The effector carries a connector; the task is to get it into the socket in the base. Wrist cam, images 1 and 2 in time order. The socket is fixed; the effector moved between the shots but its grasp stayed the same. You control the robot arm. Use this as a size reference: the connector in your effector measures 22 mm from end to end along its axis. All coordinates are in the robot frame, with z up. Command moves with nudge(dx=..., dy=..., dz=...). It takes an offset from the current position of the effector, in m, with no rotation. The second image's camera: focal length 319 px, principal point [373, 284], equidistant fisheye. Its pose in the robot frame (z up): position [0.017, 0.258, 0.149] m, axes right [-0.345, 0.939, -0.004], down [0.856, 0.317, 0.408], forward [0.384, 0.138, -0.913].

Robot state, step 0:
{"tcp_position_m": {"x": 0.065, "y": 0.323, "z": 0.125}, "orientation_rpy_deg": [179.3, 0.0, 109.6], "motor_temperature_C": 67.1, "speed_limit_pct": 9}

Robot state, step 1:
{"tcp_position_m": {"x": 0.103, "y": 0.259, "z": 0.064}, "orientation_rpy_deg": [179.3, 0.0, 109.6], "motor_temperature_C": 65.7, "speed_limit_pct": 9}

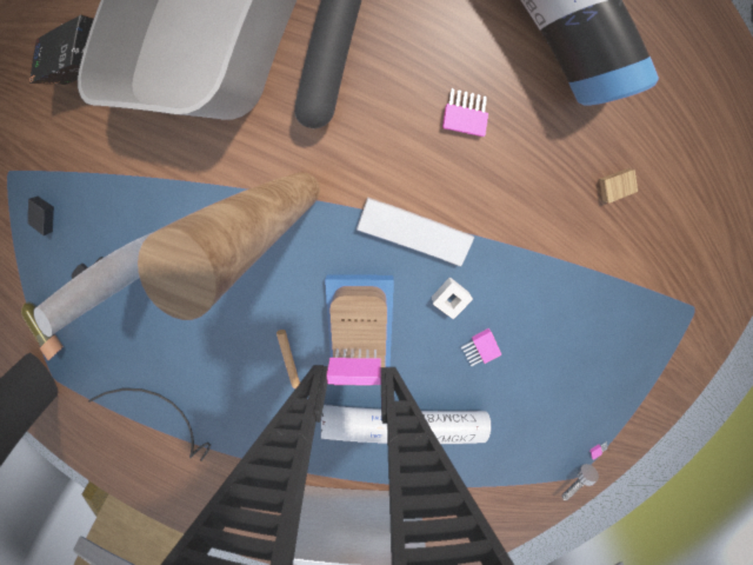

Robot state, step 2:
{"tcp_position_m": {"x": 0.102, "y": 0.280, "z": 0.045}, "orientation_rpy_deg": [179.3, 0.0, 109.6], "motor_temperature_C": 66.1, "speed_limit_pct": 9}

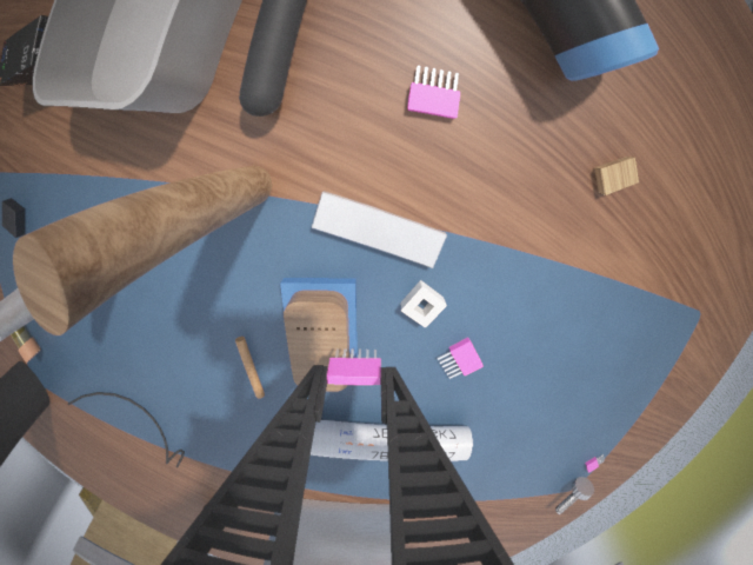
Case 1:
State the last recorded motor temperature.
66.1 C
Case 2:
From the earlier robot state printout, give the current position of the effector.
{"x": 0.102, "y": 0.280, "z": 0.045}
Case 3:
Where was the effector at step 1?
{"x": 0.103, "y": 0.259, "z": 0.064}
